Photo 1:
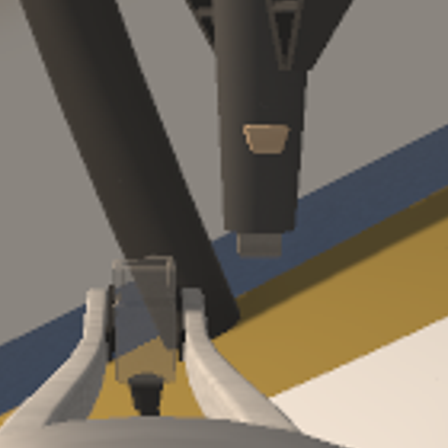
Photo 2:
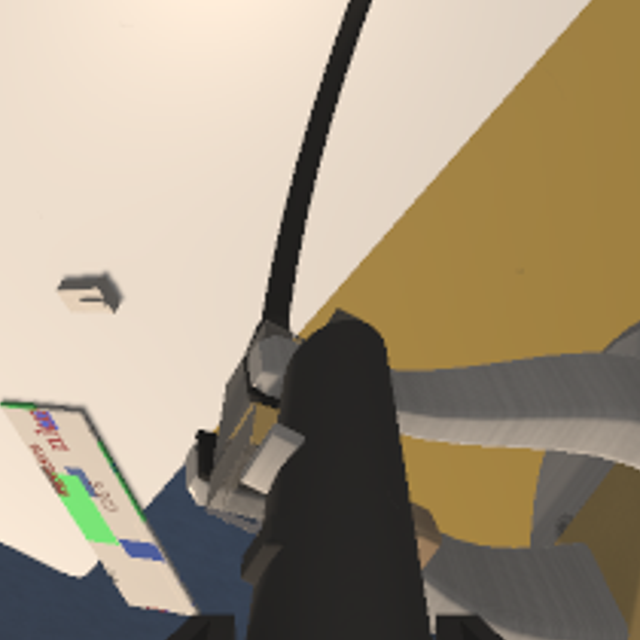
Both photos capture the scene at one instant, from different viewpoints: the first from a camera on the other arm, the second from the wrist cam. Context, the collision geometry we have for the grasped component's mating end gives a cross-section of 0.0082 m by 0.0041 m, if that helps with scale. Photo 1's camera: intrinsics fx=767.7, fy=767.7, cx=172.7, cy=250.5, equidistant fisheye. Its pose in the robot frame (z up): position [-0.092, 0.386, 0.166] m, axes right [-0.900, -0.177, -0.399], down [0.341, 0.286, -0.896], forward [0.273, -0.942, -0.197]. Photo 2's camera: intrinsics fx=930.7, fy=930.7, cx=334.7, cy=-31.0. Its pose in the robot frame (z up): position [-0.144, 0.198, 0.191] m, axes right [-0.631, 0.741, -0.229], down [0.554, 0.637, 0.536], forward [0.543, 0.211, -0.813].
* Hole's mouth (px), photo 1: [144, 262]
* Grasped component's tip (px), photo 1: [258, 254]
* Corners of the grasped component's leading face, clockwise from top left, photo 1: [237, 252], [277, 252], [280, 257], [239, 257]
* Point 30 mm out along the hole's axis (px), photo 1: [143, 102]
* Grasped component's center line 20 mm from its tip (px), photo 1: [261, 151]
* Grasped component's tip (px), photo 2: [334, 342]
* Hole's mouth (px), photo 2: [256, 491]
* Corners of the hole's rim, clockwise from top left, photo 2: [257, 455], [291, 471], [255, 525], [222, 509]
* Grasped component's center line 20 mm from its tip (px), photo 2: [334, 484]
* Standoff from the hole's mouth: 1 mm
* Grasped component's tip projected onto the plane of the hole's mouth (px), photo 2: [334, 338]
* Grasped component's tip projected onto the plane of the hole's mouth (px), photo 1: [258, 258]

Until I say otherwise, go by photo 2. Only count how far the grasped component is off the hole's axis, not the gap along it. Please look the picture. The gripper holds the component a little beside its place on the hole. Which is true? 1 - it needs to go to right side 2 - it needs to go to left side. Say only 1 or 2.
2

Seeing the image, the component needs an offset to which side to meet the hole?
The left

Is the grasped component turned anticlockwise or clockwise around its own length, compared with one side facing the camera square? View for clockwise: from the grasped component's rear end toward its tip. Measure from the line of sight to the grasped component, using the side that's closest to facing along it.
Clockwise

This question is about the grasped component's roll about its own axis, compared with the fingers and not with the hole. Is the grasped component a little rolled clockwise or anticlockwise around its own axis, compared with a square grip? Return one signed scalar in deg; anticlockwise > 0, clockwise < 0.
-30

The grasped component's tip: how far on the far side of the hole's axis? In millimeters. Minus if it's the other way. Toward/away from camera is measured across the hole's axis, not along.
-21

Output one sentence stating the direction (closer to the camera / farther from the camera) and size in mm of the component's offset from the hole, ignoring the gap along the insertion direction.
The component is 21 mm closer to the camera.

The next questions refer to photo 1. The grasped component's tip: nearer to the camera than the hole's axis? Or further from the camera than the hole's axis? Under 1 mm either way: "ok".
Further

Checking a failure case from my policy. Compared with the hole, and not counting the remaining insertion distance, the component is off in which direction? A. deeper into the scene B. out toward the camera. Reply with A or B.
A

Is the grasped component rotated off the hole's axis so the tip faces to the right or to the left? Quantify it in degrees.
0°

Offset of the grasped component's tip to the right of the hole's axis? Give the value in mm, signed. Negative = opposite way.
22
